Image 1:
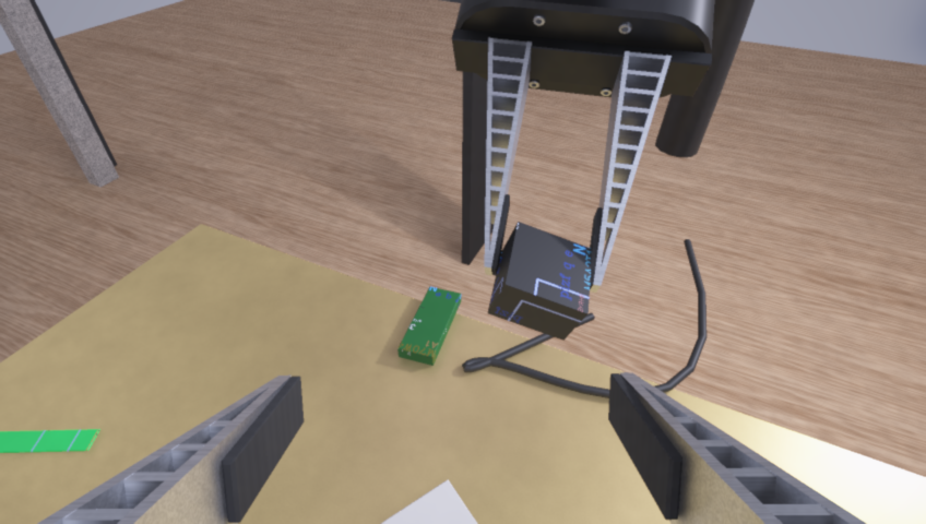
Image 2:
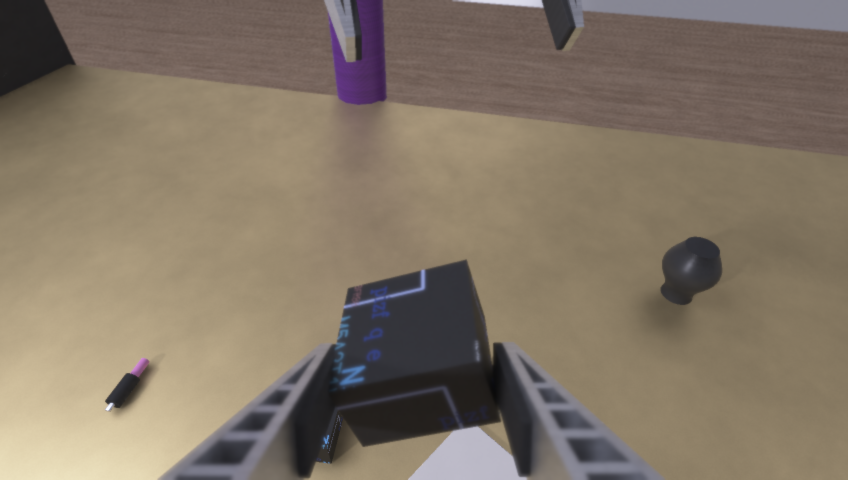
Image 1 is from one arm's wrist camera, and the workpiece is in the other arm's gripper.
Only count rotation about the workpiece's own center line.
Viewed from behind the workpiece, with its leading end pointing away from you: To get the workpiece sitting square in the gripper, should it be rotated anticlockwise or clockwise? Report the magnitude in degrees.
clockwise, 16°

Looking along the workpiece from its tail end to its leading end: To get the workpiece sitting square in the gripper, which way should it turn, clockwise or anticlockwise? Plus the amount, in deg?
clockwise, 16°

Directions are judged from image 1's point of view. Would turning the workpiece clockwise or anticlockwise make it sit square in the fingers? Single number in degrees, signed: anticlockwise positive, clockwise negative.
+16

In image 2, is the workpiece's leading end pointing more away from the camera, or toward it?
away
